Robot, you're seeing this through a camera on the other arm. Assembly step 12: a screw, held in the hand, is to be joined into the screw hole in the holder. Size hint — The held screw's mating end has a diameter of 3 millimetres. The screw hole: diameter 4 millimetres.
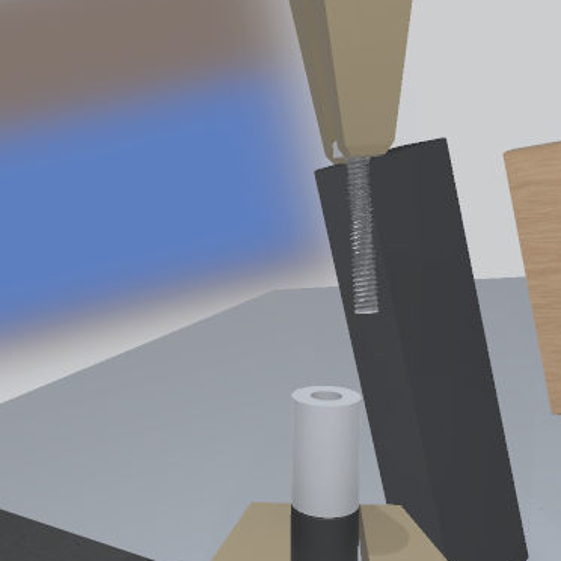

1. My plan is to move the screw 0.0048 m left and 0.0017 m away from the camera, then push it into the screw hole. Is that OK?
Not yet. Tilt the screw's tail end 4.3° right and 4.7° toward the camera, pivoting on its leading end. Then make that move, and push it straight in.
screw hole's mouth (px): (326, 395)
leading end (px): (366, 312)
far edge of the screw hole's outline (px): (326, 391)
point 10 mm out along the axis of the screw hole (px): (327, 318)
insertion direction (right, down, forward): [0.01, 0.99, 0.14]
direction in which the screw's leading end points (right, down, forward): [0.07, 1.00, 0.05]
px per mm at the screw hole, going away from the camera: 2.4
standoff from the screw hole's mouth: 0.0112 m
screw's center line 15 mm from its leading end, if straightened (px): (369, 188)
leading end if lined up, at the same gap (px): (327, 308)
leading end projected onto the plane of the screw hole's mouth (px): (364, 401)
